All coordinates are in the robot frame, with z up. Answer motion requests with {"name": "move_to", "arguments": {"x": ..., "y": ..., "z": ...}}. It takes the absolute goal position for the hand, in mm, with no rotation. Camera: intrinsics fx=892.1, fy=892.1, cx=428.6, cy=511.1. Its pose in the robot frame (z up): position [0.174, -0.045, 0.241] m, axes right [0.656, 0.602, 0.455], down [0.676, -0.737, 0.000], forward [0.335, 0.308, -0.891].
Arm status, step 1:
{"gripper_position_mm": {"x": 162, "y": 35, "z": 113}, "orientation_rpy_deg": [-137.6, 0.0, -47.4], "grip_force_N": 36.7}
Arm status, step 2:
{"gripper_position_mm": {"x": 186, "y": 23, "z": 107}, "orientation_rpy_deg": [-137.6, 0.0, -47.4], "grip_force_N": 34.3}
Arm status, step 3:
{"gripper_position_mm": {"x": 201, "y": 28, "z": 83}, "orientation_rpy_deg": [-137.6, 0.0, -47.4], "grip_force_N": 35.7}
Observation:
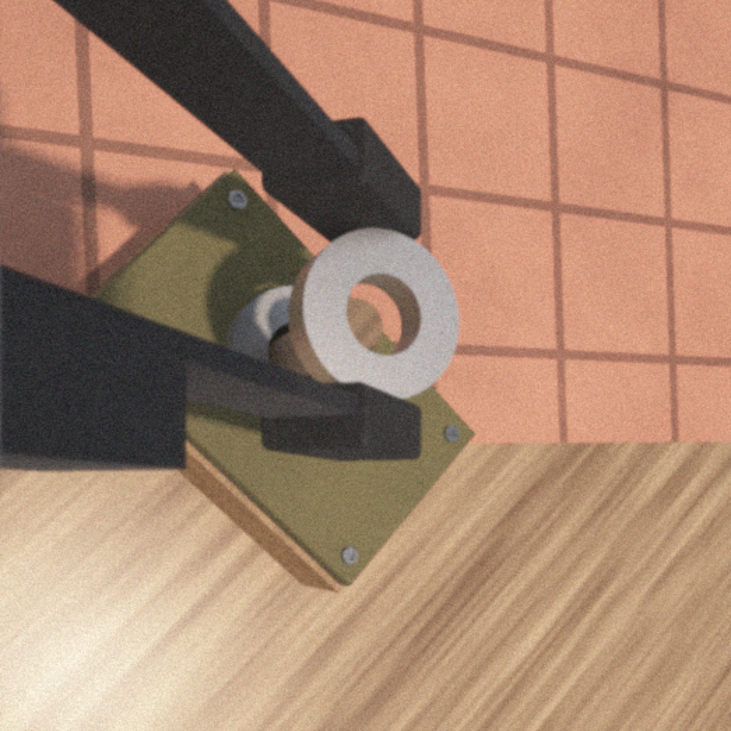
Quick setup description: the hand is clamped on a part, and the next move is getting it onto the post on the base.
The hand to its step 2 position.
{"name": "move_to", "arguments": {"x": 186, "y": 23, "z": 107}}
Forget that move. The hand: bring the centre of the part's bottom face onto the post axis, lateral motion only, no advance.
{"name": "move_to", "arguments": {"x": 201, "y": 28, "z": 83}}
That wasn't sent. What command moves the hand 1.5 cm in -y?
{"name": "move_to", "arguments": {"x": 201, "y": 13, "z": 83}}
